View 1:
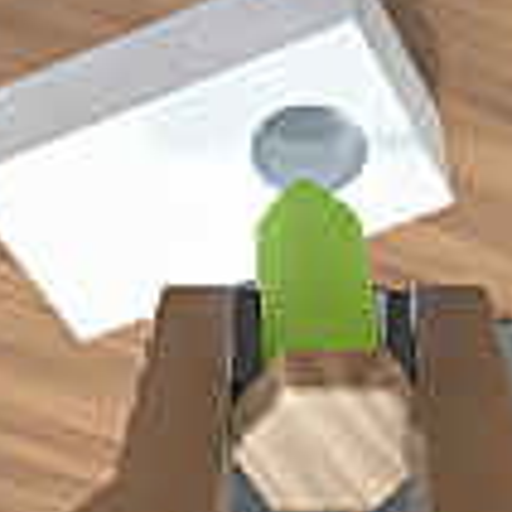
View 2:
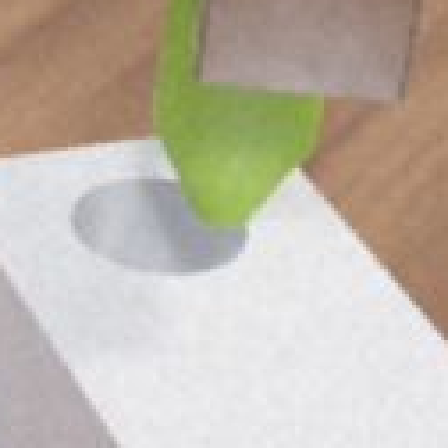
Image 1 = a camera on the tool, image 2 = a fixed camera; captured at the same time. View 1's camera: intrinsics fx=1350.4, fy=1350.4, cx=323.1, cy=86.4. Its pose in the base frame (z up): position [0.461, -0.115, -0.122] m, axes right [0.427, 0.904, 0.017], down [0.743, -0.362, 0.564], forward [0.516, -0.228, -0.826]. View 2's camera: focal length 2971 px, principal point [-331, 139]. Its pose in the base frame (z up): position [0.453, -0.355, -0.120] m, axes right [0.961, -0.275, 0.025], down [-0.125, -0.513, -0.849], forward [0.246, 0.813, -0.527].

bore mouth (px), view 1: [309, 151]
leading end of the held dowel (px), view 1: [303, 194]
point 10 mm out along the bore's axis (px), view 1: [309, 200]
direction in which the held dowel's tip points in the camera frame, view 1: [-0.08, -0.56, 0.82]
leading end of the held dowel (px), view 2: [221, 214]
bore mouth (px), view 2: [158, 225]
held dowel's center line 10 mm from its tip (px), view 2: [236, 110]
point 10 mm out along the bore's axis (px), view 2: [172, 126]
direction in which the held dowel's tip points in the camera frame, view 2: [-0.04, 0.88, 0.47]
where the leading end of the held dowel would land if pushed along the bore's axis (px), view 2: [218, 236]
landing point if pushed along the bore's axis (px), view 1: [303, 183]
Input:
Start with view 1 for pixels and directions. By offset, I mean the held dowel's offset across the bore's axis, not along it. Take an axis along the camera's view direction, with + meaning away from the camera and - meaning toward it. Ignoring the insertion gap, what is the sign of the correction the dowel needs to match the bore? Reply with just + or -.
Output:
-
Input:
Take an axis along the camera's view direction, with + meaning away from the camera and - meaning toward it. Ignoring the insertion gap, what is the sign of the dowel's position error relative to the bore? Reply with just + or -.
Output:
+
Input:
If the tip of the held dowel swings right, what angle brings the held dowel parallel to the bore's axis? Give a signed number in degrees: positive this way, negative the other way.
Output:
4
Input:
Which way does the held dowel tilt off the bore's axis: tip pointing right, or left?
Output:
left
